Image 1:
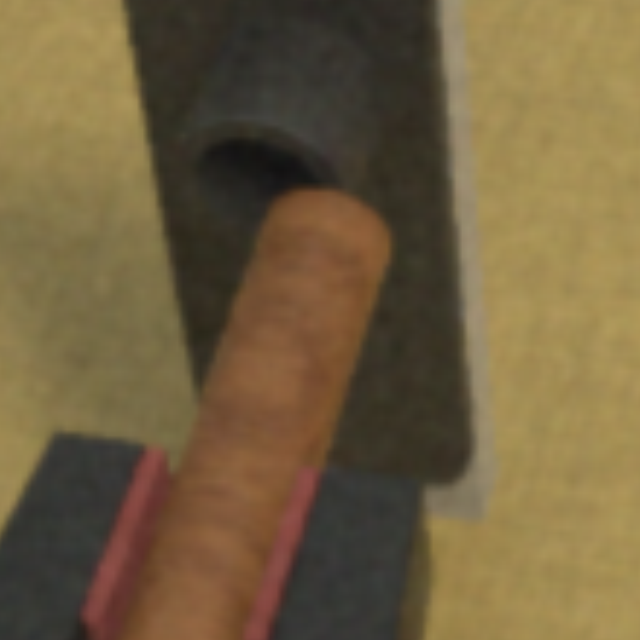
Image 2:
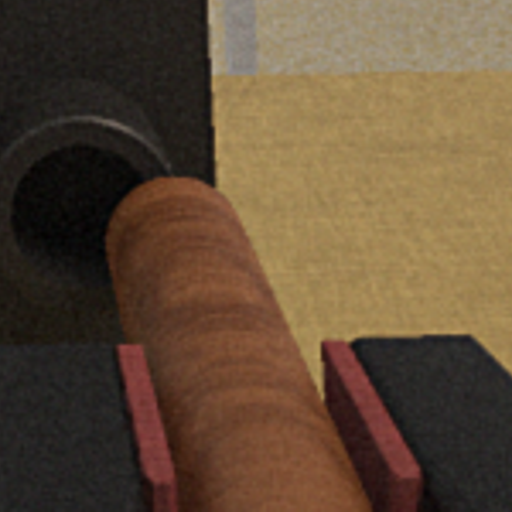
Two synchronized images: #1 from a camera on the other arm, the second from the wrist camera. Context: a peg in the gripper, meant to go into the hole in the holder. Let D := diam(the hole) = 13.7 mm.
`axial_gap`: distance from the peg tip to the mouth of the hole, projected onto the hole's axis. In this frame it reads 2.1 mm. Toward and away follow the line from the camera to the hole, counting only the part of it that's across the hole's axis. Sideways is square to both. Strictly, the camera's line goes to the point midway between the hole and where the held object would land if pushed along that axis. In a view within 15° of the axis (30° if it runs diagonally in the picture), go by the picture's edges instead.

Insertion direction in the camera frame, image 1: [0.12, -0.65, 0.75]
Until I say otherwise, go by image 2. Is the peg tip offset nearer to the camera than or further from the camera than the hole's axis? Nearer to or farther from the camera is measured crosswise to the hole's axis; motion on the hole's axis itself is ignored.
Further
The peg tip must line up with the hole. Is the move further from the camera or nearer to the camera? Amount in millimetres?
Nearer, 3.4 mm
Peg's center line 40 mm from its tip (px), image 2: [244, 451]
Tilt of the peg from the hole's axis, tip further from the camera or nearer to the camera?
Nearer
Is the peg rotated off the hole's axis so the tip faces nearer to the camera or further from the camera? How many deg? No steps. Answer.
Nearer, 3°
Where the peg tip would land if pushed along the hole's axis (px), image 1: [337, 207]
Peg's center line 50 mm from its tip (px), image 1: [199, 622]
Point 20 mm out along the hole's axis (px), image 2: [98, 292]
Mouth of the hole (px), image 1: [258, 188]
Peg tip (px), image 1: [332, 221]
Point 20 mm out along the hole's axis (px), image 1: [203, 327]
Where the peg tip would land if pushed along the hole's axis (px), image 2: [170, 230]
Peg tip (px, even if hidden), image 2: [173, 237]
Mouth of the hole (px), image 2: [83, 216]
